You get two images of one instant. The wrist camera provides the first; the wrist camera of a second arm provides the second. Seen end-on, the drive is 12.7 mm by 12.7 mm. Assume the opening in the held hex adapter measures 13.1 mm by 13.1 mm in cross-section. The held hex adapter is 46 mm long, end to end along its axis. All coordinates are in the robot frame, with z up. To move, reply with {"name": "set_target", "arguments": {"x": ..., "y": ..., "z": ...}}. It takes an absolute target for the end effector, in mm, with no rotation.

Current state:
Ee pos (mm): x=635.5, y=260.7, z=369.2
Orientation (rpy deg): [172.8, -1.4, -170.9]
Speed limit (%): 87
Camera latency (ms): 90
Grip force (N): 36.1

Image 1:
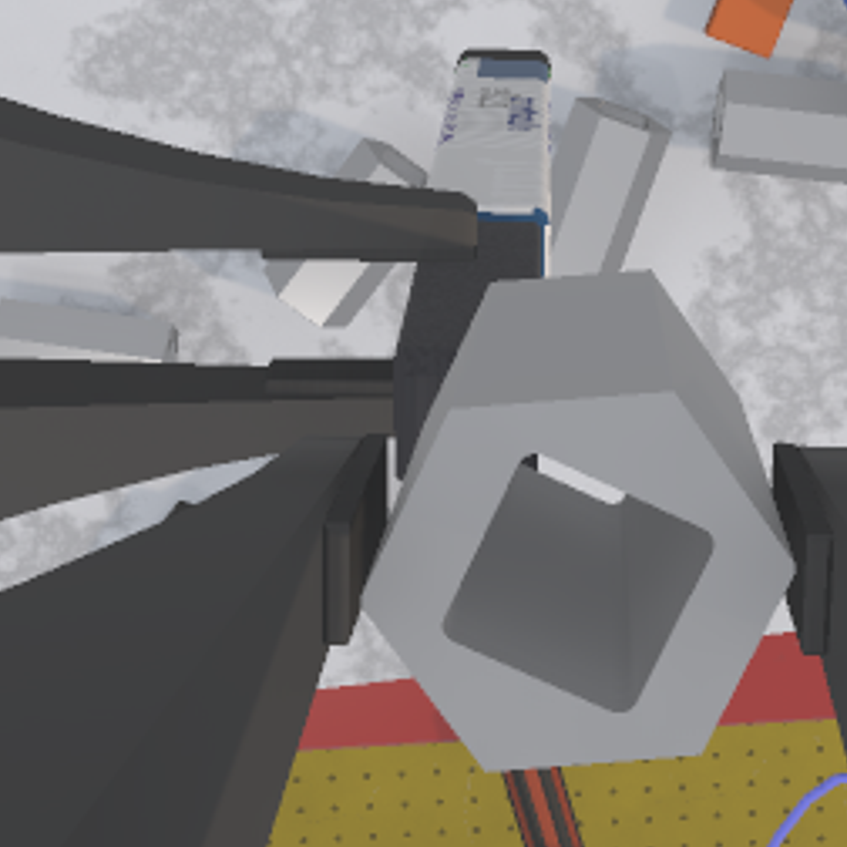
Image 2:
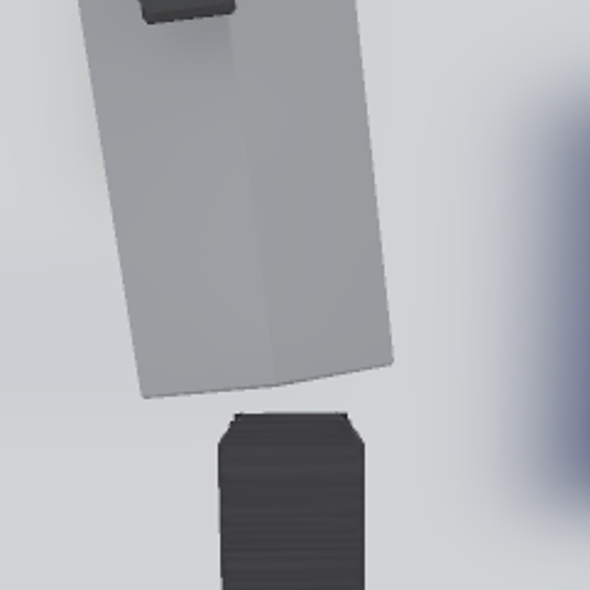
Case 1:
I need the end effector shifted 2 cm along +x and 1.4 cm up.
{"name": "set_target", "arguments": {"x": 655.5, "y": 260.7, "z": 383.2}}
